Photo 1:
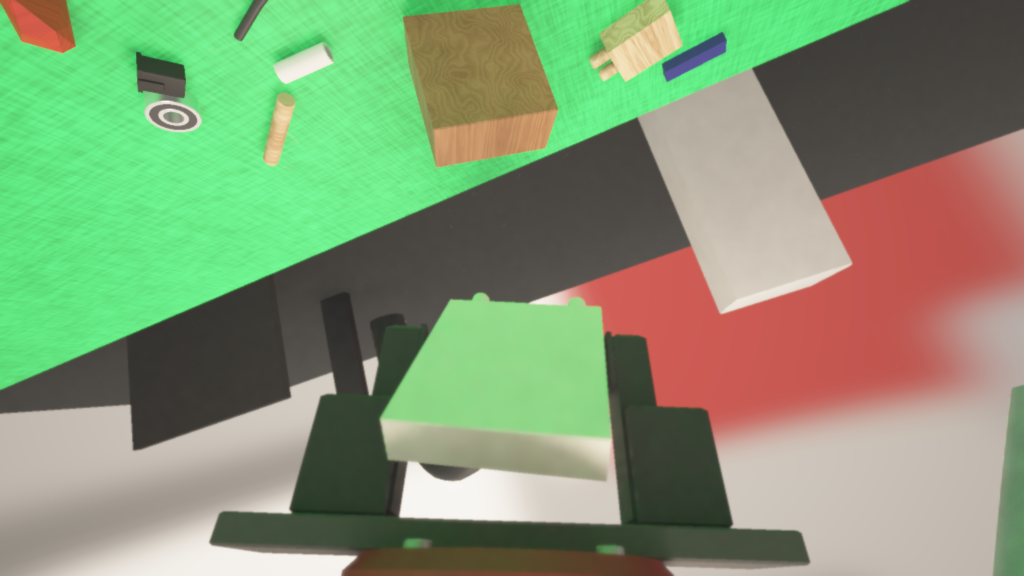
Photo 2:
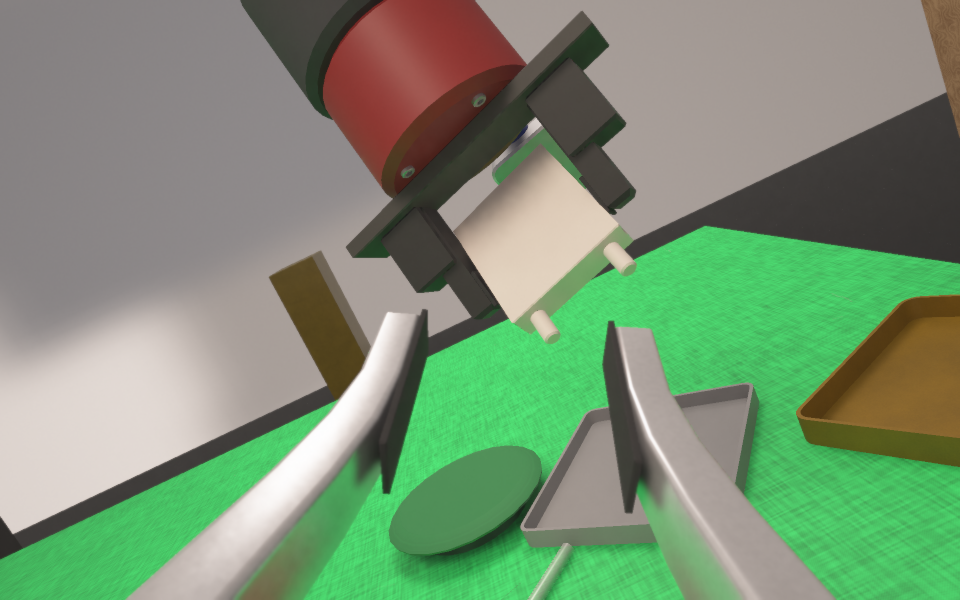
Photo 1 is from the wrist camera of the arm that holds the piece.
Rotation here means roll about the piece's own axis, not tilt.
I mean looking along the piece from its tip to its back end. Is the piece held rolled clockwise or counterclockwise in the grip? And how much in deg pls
4° clockwise

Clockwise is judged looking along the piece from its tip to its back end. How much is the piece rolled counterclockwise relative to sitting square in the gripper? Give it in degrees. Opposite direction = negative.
-4

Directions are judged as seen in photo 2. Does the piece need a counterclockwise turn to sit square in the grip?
yes
